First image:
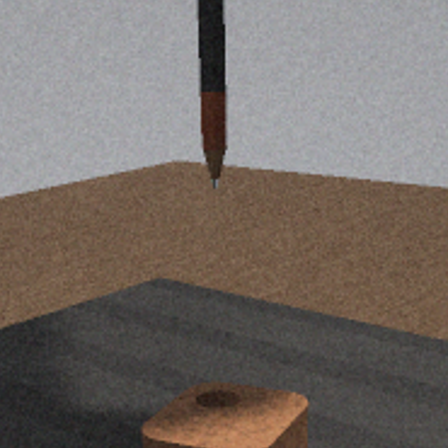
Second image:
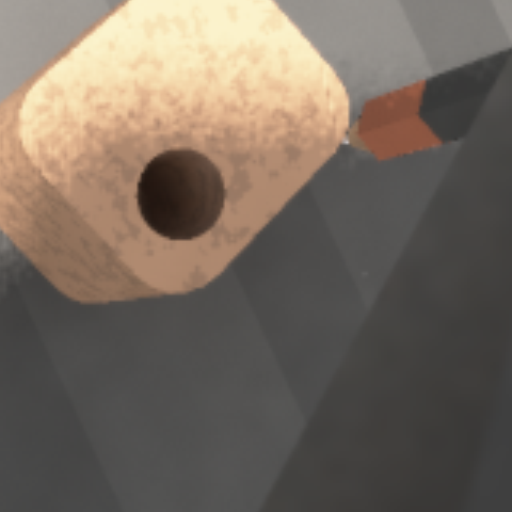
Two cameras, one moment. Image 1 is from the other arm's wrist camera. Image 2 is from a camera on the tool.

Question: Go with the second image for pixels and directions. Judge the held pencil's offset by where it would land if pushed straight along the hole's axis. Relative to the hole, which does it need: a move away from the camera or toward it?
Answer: away
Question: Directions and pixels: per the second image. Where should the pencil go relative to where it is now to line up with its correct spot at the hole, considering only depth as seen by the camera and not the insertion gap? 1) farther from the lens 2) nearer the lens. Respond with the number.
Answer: 1
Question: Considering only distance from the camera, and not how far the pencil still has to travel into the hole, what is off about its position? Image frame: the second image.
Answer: It is too close to the camera
